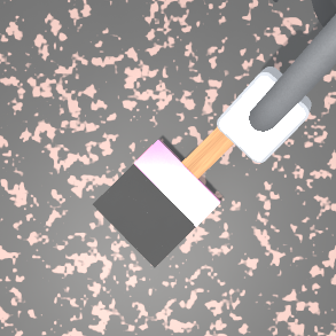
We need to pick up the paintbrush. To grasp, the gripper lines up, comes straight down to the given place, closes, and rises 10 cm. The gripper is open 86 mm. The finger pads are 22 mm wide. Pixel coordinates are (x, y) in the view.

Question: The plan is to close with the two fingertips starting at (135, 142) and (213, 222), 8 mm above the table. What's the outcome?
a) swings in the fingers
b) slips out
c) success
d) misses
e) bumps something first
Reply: c
